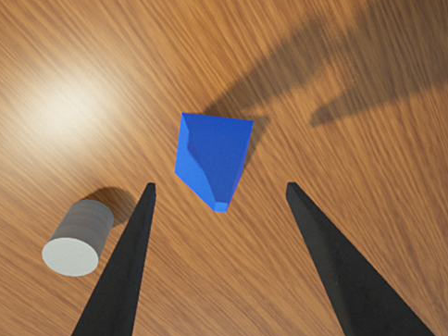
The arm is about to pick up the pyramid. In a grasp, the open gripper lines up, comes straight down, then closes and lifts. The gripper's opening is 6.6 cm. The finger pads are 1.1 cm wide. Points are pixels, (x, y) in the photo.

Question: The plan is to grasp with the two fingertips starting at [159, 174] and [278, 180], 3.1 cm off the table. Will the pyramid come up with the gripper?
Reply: Yes.
